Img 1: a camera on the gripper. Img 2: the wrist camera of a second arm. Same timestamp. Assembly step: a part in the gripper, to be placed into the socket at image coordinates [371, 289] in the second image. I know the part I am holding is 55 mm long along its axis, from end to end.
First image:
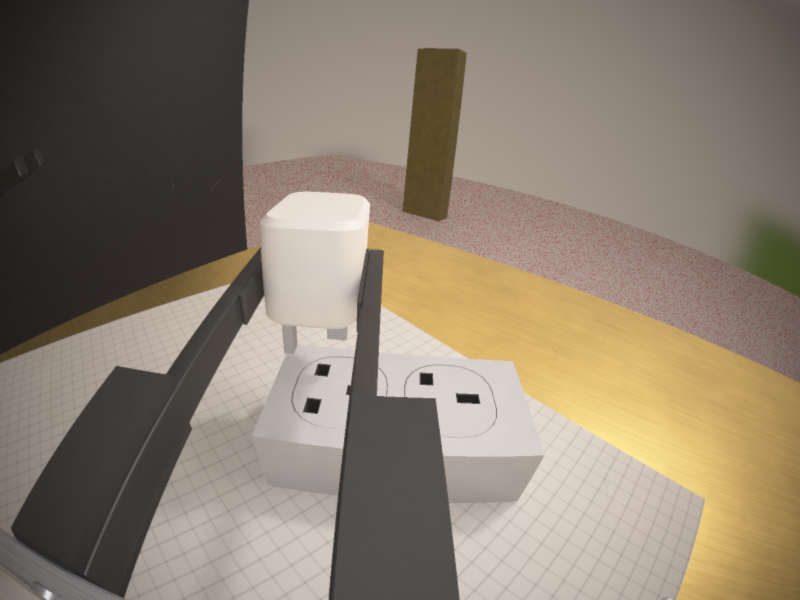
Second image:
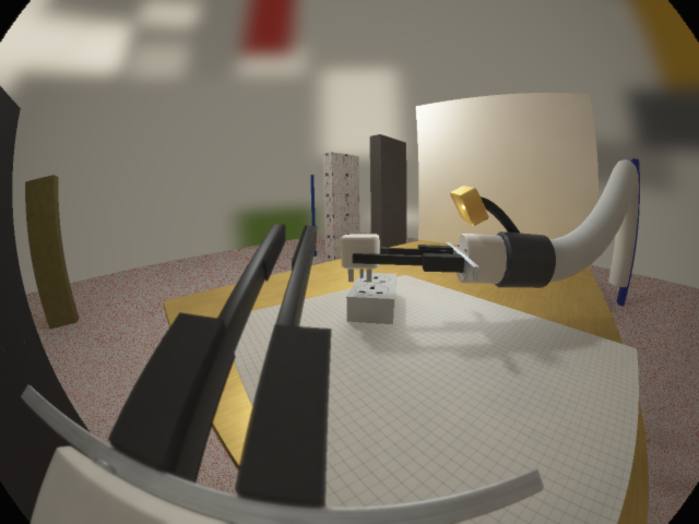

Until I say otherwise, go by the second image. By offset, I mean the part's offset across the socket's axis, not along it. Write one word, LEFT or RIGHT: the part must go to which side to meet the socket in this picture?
RIGHT
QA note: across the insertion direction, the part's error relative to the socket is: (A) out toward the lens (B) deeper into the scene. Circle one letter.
A
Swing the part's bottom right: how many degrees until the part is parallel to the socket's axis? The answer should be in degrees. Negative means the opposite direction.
-1
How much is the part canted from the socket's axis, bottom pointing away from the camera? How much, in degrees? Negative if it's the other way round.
-1
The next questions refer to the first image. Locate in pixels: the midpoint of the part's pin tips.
(319, 336)
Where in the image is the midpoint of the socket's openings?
(340, 389)
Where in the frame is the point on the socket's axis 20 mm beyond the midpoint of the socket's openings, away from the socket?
(339, 350)
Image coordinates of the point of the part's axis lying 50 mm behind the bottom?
(319, 216)
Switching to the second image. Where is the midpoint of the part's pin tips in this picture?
(361, 279)
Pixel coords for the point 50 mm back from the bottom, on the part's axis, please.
(360, 239)
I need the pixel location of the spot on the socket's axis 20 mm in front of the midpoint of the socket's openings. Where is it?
(371, 275)
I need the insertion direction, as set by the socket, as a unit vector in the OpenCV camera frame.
[0.02, 0.97, 0.24]
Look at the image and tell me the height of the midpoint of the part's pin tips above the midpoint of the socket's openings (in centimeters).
1.69 cm
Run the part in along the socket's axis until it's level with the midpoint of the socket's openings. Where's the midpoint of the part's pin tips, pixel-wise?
(361, 292)
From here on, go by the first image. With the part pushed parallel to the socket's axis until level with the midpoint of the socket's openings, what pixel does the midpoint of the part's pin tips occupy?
(320, 367)
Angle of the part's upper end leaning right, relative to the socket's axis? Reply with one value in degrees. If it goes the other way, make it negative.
1
